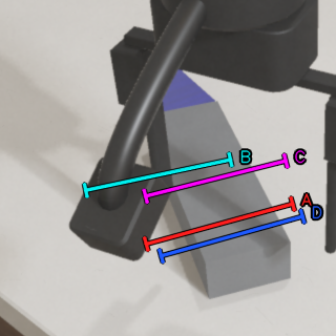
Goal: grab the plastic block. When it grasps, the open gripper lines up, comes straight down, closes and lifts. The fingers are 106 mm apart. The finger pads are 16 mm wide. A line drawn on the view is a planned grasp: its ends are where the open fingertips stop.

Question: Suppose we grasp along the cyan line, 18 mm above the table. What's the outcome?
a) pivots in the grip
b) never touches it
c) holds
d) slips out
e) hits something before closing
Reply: e
